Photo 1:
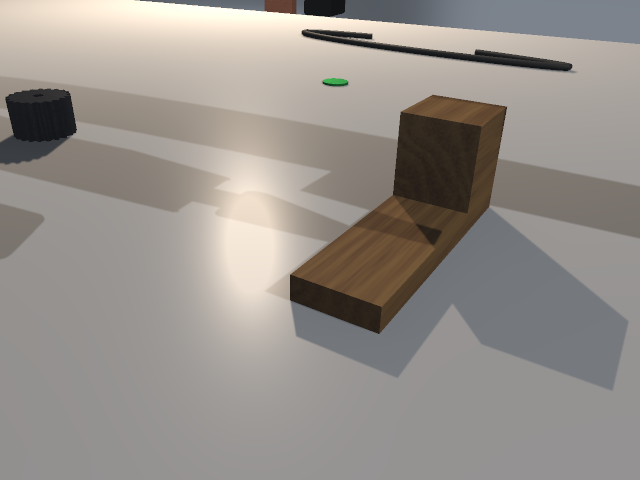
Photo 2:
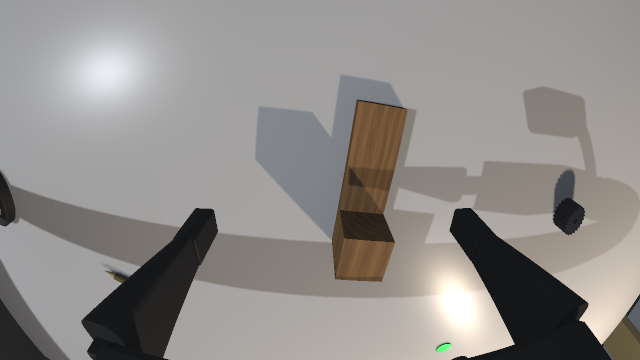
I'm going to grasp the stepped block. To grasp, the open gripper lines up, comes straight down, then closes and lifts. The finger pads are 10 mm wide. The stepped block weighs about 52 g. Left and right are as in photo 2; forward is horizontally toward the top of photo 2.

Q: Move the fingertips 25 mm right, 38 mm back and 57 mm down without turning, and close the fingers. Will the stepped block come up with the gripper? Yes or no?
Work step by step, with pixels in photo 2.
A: Open fingertips: [286, 225] and [437, 223]
Their height above the table: 31 mm
Way in: clear.
The fingers overlap it by 17 mm from their tips.
Width at the pads: 34 mm
Once gripped, the pads press on it head-on.
Weight: about 52 g
Center of mass: [363, 215], 3 mm horizontally from the middle of where it's gripped
The pads can hold that.
Answer: Yes
